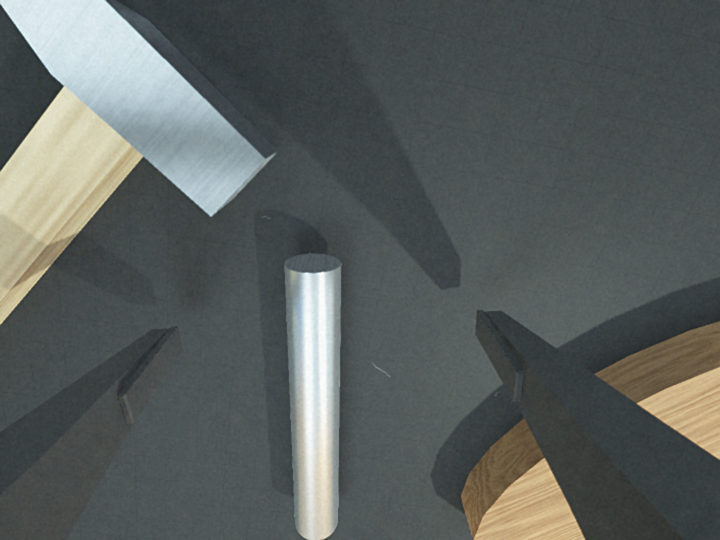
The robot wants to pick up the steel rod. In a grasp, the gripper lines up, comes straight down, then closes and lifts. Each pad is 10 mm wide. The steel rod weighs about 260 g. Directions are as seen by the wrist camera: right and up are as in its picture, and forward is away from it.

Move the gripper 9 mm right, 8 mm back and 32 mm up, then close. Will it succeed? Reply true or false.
false

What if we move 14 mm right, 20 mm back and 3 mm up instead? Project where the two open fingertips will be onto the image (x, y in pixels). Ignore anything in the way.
(198, 340) and (541, 321)

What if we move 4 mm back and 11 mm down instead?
(176, 371) and (478, 355)
